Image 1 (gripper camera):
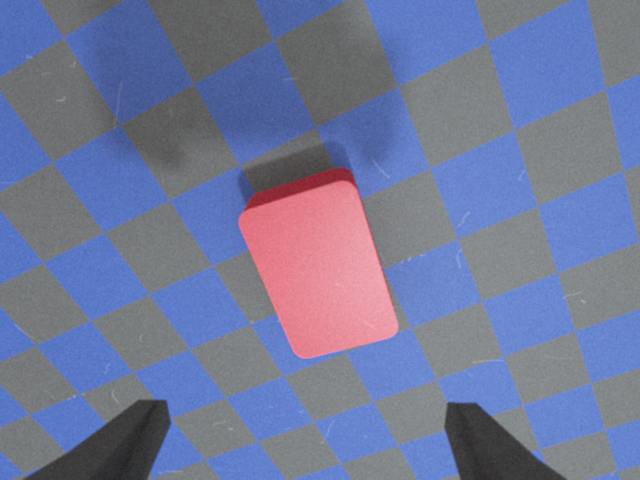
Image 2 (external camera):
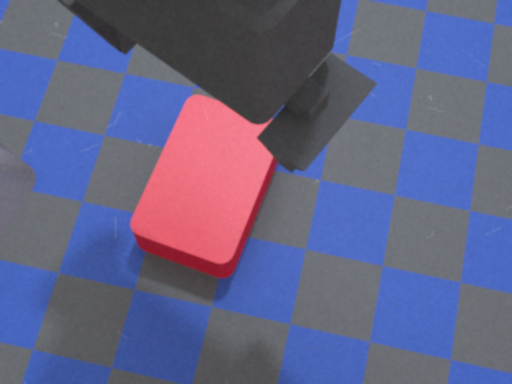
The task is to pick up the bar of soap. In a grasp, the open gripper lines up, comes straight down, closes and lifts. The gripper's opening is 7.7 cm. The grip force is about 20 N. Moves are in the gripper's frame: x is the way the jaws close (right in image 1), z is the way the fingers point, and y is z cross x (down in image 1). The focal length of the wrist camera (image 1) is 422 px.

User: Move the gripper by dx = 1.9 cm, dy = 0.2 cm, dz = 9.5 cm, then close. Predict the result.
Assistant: A finger hits the bar of soap on the way in.

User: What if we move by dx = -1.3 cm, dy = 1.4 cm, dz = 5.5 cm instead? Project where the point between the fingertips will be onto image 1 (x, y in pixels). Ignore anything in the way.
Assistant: (282, 335)

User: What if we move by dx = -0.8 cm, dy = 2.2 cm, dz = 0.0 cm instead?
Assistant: (282, 467)

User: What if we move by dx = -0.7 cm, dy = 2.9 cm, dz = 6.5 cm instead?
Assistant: (299, 349)
